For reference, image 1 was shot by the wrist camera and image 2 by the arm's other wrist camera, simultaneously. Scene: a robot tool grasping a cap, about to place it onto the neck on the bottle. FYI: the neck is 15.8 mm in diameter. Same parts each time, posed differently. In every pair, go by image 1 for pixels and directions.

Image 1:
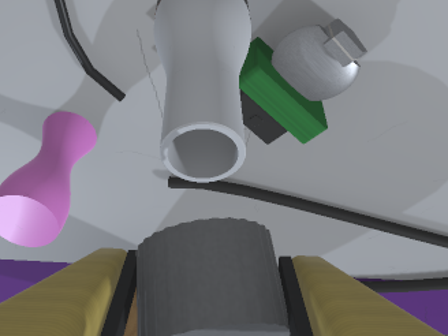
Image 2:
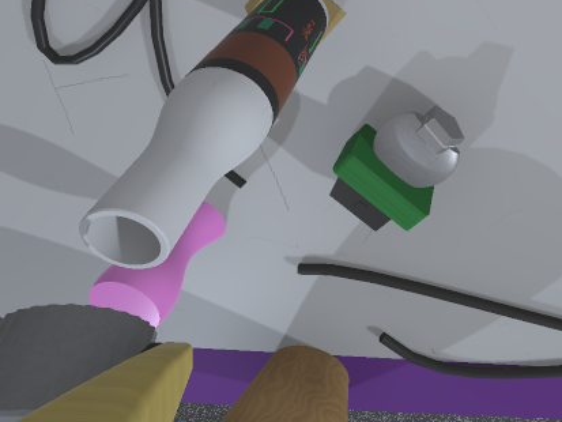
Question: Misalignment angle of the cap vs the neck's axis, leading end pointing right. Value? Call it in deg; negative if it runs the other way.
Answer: -7

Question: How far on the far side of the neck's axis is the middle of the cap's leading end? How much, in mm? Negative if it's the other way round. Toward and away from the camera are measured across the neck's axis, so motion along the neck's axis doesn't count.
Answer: +4.7

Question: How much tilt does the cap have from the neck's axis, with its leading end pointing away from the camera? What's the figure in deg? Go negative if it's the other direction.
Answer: -13

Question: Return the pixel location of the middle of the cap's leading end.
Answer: (204, 245)

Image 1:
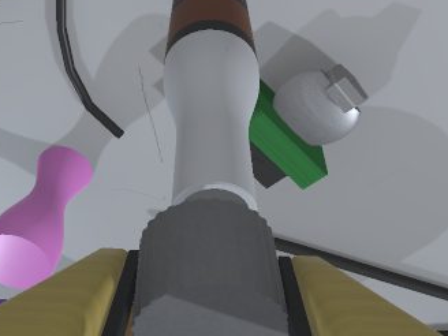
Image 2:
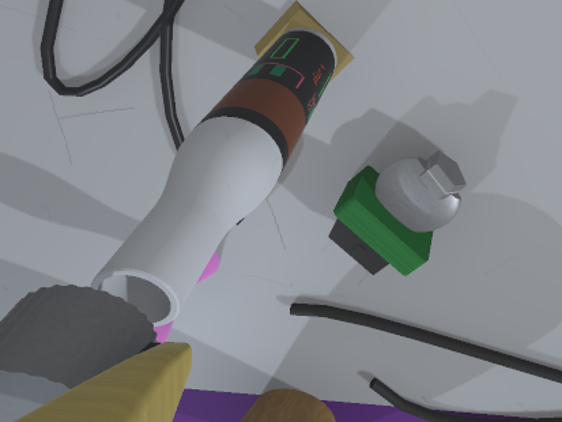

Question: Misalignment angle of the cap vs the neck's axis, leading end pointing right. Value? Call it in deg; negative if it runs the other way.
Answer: -2

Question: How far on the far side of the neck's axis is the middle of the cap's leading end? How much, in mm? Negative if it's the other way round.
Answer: -3.4

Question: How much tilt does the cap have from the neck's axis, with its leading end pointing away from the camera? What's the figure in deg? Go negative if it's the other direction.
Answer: 0

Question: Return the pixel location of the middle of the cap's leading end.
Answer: (206, 244)

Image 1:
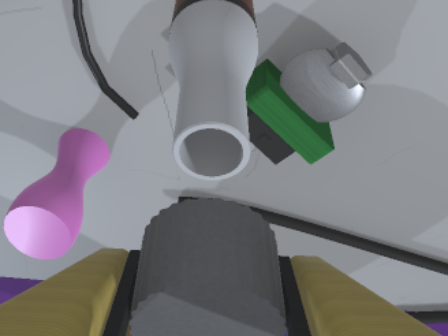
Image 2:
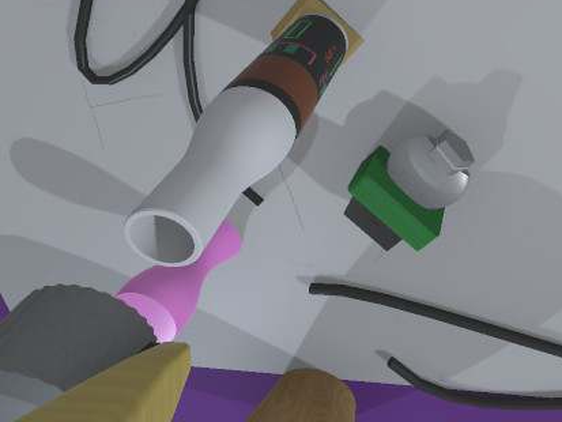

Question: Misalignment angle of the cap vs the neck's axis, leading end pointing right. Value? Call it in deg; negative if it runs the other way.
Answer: 0

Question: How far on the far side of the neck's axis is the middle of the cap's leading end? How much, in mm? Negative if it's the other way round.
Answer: 0.0

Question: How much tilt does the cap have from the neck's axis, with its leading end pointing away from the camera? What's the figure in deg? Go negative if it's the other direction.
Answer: 0

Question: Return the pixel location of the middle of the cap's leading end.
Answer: (209, 244)

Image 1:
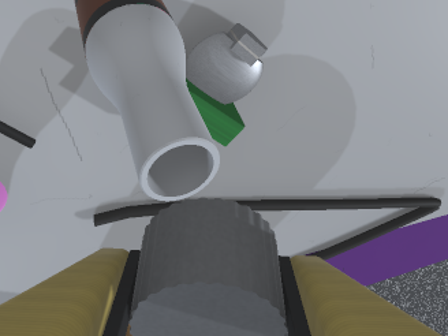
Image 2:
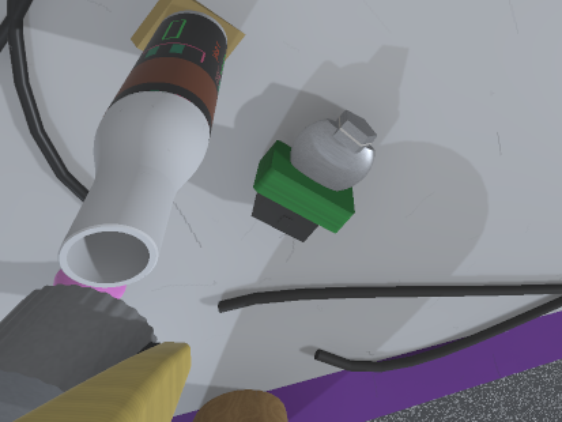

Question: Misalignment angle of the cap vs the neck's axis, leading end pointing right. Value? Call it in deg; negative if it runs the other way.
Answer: +20

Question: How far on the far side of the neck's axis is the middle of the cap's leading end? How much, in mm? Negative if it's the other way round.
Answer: +1.7

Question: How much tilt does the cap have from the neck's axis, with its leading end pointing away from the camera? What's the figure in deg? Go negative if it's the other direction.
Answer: +6

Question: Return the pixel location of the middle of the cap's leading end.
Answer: (209, 244)
